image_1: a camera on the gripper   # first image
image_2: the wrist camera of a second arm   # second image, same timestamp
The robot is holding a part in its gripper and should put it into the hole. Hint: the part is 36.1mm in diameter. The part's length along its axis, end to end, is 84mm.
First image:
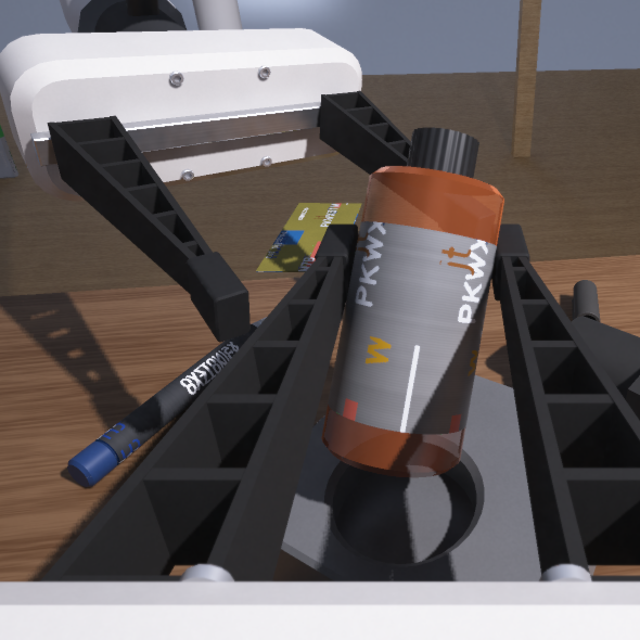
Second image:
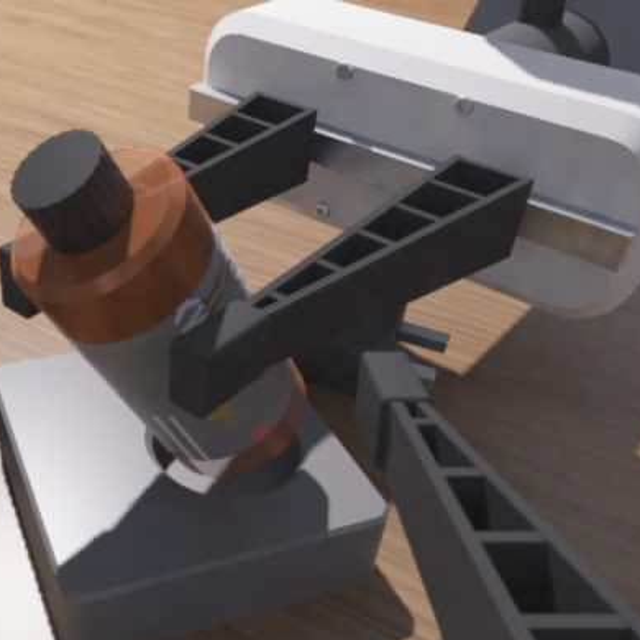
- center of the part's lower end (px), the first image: (390, 453)
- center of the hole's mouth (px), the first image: (404, 490)
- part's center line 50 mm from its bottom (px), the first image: (424, 262)
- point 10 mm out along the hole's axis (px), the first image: (403, 463)
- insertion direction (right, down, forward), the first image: [0.00, 0.89, 0.46]
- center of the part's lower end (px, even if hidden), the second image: (236, 414)
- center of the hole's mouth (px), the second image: (227, 438)
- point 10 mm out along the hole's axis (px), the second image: (230, 407)
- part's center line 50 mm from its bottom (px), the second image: (144, 288)
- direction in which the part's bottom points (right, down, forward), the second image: [0.42, 0.51, 0.75]
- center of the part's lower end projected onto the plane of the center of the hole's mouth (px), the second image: (232, 448)
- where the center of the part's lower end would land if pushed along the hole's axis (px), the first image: (392, 483)
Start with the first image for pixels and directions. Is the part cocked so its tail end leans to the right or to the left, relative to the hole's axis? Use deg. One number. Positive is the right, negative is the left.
+13
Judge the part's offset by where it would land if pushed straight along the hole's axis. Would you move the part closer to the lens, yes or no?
Yes
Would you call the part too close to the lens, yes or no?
No
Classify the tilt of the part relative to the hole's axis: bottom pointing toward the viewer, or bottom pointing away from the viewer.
toward
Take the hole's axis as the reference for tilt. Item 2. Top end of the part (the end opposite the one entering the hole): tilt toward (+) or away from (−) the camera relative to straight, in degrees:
-29°
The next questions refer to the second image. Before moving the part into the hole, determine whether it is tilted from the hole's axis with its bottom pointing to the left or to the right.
right
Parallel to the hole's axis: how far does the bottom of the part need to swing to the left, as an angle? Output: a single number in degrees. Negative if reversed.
+25
